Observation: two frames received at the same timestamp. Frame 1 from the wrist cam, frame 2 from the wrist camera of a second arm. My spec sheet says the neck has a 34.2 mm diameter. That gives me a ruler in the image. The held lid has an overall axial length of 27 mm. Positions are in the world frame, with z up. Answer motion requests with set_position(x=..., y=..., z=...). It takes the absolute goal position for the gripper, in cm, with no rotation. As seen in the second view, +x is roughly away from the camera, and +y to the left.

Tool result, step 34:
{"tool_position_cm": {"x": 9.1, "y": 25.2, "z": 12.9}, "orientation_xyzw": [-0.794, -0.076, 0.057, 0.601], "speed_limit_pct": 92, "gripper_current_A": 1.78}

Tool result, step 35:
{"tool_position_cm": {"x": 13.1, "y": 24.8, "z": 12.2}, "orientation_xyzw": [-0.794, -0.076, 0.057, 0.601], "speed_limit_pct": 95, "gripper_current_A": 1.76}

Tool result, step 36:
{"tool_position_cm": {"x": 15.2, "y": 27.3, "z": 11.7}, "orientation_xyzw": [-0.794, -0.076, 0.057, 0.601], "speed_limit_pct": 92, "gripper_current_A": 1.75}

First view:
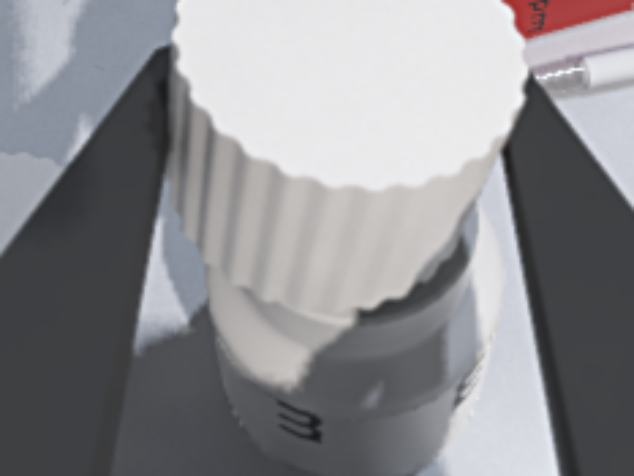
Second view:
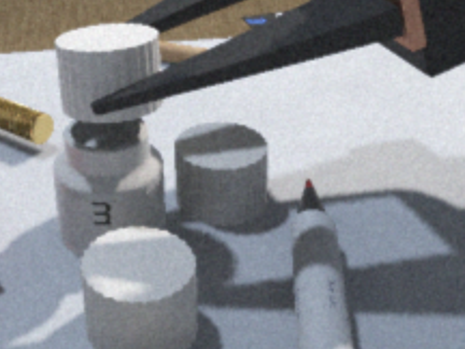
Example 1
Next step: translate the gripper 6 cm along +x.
set_position(x=21.2, y=27.3, z=11.7)
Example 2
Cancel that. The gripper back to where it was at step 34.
set_position(x=9.1, y=25.2, z=12.9)
